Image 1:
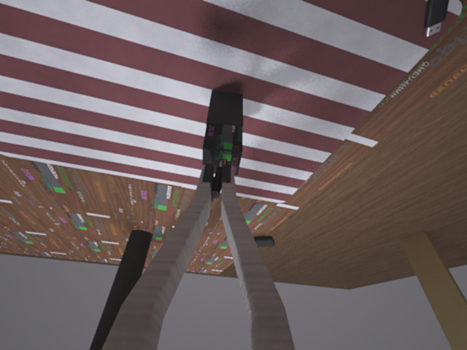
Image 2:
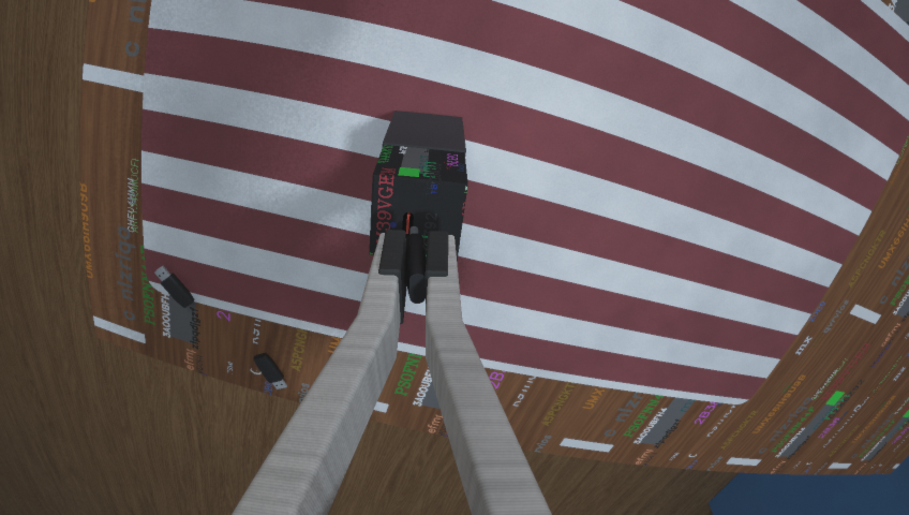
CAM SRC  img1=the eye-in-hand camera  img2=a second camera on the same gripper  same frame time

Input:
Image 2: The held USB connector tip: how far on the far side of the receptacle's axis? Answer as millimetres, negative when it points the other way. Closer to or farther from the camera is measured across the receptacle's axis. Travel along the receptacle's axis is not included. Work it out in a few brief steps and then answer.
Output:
Image 2: tip at (414, 238), receptacle at (407, 225)
Image 1: tip at (221, 163), receptacle at (224, 162)
Let g be the gap along the axis, d the offset away from image 2's camera, and s the offset to the right in image 2
s ≈ 2.4 mm
In image 2 it looks 3.4 mm out along the axis: 0.46 g + 0.89 d - 0.02 s = 3.4
In image 1 it looks 1.1 mm out along the axis: 0.75 g - 0.66 d - 0.05 s = 1.1
Solving: g = 3.5 mm, d = 2.1 mm
Answer: 2.1

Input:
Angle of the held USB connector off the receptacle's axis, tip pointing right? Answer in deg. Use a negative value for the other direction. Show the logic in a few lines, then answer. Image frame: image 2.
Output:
Tip at (414, 238)
20 mm back along its center line: (416, 274)
If it were straight, that would be at (410, 274)
The difference has a component of 6.4 px right
At about 3.77 px/mm, that's 6.4 / 3.77 = 1.7 mm
Its tail end leans asin(1.7 / 20) = 5° that way, so its tip points left
Answer: -5

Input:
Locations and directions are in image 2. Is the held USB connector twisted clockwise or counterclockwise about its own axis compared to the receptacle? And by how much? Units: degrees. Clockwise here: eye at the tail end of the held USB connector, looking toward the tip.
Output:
5° counterclockwise
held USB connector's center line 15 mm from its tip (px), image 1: (218, 180)
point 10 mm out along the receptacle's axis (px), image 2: (405, 241)
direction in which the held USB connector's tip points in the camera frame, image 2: [-0.10, -0.51, 0.85]
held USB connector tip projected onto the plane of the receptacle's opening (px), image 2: (414, 232)
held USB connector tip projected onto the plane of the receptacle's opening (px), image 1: (221, 160)
